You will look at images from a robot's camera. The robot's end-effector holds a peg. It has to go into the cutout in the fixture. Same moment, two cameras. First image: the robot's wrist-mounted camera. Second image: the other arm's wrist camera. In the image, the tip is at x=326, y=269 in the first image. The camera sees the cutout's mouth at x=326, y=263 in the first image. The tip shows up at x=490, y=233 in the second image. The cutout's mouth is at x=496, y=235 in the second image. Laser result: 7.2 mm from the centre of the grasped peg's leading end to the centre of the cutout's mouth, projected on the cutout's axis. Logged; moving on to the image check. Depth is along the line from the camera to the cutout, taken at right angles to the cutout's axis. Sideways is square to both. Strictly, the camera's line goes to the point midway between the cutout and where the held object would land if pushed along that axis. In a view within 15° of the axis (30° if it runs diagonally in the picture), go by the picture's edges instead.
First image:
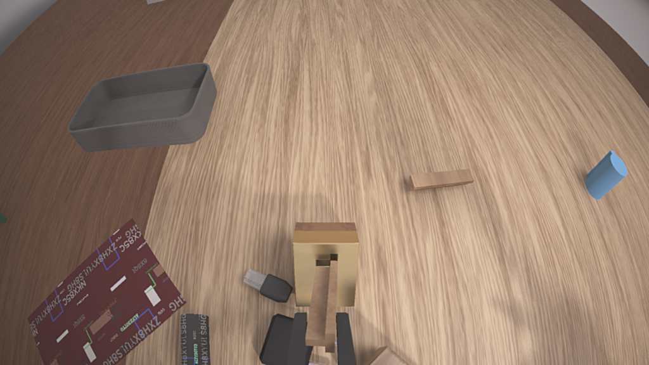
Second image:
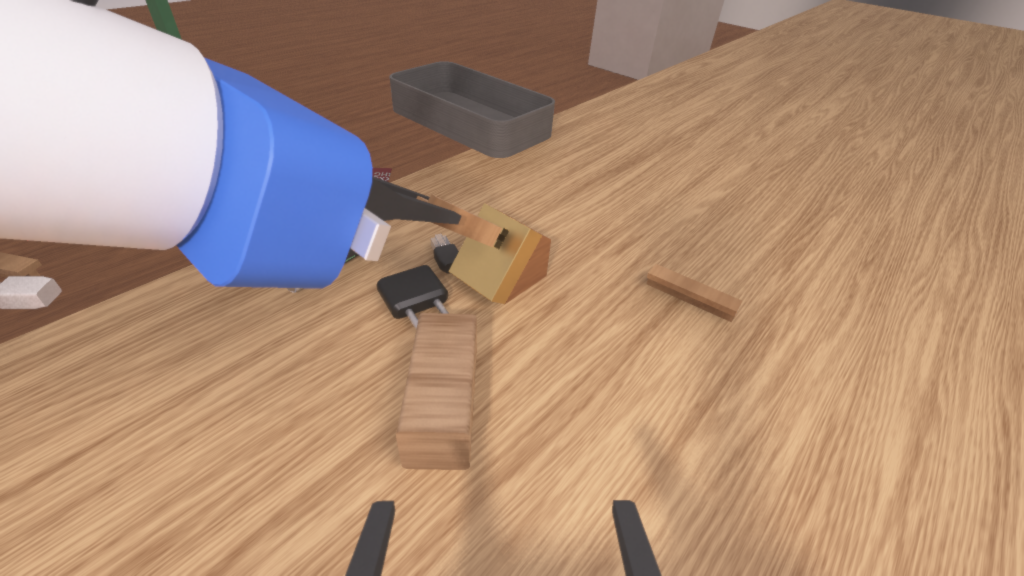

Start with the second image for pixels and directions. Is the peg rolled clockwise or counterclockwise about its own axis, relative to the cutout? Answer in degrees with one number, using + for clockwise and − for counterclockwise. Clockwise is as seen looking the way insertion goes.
0.0
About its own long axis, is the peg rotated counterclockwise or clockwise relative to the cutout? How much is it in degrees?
0.0°
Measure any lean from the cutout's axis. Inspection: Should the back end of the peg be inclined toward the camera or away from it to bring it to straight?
The back end should be inclined 3.7° toward the camera.
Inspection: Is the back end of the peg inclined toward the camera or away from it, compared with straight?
The back end is inclined 3.7° away from the camera.
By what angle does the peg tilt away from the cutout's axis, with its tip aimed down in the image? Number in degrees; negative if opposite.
0.5
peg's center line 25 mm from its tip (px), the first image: x=324, y=294
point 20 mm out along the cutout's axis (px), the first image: x=327, y=281
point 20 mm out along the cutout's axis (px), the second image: x=478, y=228
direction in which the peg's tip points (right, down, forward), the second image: [0.54, 0.16, 0.83]
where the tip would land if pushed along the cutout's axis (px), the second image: x=496, y=236
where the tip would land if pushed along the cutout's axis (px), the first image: x=326, y=263
